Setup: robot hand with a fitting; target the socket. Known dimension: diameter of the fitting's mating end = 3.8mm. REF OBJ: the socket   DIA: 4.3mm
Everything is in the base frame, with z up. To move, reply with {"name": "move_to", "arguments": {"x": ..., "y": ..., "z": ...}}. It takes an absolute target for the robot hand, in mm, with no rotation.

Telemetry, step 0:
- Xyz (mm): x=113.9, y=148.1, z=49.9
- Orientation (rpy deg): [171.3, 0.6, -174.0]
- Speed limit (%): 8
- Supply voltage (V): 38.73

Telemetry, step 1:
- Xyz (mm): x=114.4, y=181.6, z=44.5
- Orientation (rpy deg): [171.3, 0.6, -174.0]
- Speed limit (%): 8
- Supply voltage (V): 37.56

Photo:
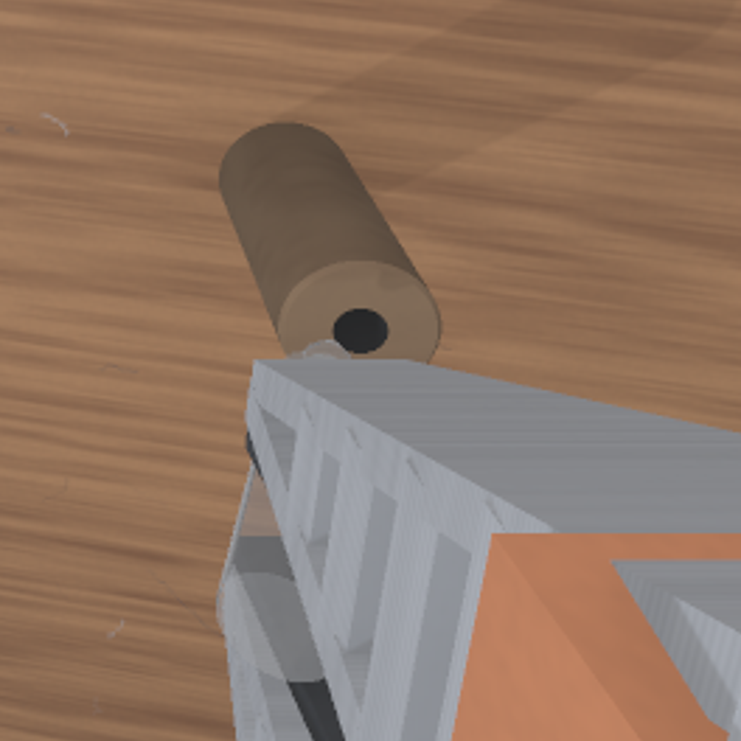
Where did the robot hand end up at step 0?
x=113.9, y=148.1, z=49.9
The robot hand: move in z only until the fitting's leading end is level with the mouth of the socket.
{"name": "move_to", "arguments": {"x": 114.4, "y": 181.6, "z": 40.3}}
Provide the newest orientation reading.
[171.3, 0.6, -174.0]
